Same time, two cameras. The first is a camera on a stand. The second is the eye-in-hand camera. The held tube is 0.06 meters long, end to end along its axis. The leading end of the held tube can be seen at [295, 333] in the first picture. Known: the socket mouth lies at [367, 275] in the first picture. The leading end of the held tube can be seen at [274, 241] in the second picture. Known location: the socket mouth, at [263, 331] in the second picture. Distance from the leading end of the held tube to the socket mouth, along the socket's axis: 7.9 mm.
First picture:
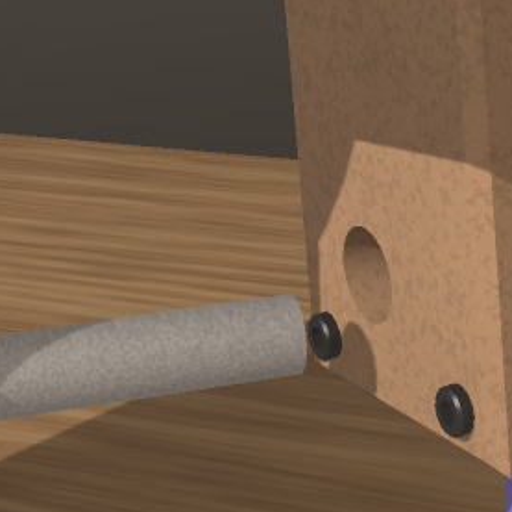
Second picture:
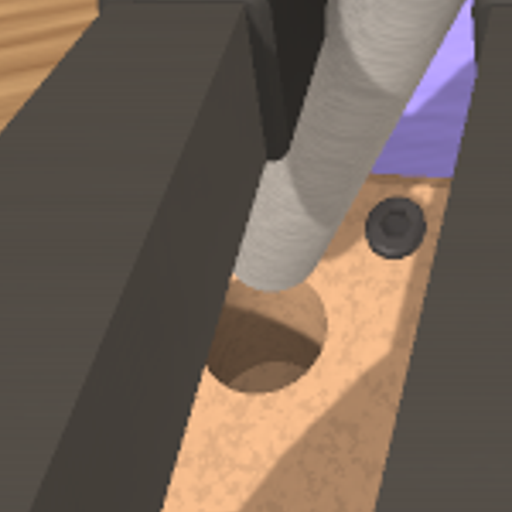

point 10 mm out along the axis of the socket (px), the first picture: [273, 299]
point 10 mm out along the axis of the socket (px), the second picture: [259, 283]
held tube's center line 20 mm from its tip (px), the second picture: [320, 148]
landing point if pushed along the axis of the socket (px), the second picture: [276, 280]
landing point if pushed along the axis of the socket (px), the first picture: [368, 313]
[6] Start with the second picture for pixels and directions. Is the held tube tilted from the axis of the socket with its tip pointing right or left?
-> left
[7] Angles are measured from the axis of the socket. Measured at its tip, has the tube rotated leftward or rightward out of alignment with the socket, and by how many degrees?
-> Leftward, 10.0°
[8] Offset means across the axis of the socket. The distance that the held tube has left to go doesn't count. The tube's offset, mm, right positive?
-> 1.3 mm
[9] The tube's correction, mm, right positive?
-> -1.3 mm
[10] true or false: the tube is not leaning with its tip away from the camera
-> false
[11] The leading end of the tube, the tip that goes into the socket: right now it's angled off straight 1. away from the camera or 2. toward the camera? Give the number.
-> 1
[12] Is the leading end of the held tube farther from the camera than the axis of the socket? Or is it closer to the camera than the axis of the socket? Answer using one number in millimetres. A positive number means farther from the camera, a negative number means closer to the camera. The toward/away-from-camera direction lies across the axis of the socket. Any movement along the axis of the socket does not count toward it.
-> +3.9
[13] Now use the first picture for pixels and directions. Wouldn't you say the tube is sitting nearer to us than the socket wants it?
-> No
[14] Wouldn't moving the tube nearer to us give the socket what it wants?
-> Yes
